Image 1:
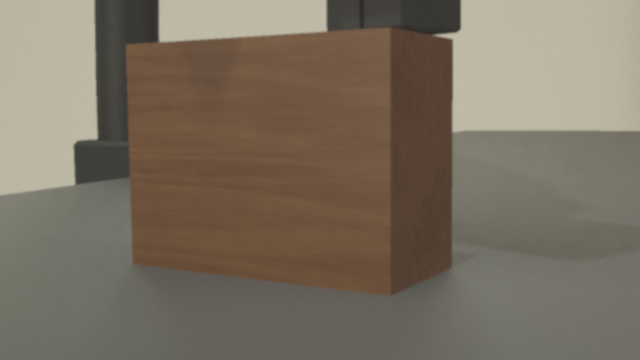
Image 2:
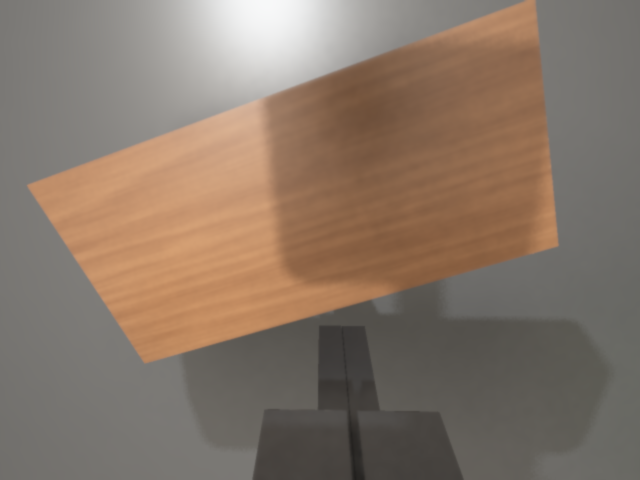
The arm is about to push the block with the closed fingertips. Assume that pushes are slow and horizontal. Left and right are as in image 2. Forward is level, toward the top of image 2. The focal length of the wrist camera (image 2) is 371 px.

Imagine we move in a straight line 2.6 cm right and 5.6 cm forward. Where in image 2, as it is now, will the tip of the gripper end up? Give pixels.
[449, 166]

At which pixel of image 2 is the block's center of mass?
[307, 174]

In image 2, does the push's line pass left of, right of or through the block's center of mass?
Right of it

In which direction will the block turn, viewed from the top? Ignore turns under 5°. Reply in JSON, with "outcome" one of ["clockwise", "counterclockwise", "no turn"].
{"outcome": "counterclockwise"}

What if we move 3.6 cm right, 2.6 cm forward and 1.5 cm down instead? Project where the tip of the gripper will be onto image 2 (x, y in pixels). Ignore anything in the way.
[455, 251]
